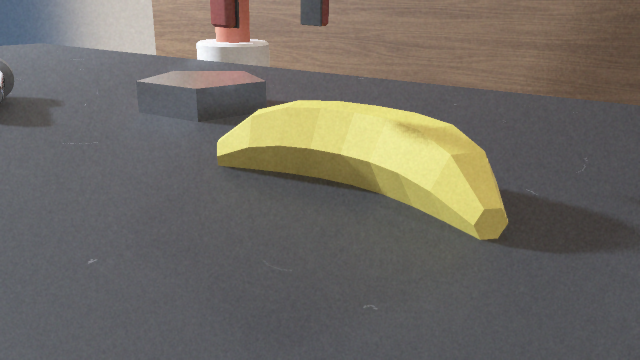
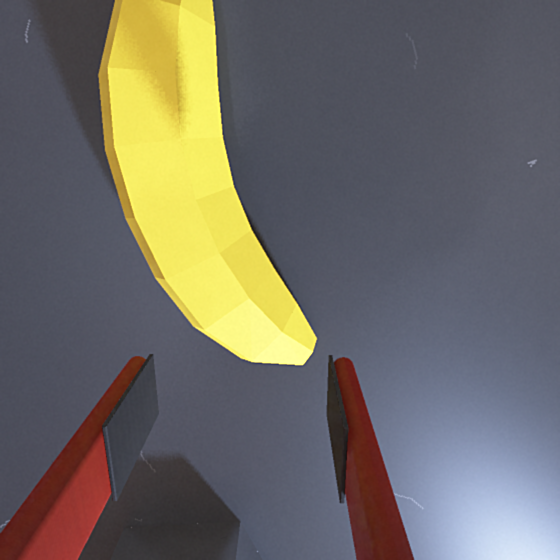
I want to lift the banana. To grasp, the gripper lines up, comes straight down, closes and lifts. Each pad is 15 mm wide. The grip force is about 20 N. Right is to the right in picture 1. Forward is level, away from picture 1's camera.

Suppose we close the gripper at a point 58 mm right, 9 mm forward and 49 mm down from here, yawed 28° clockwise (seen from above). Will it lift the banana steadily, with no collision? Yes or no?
No
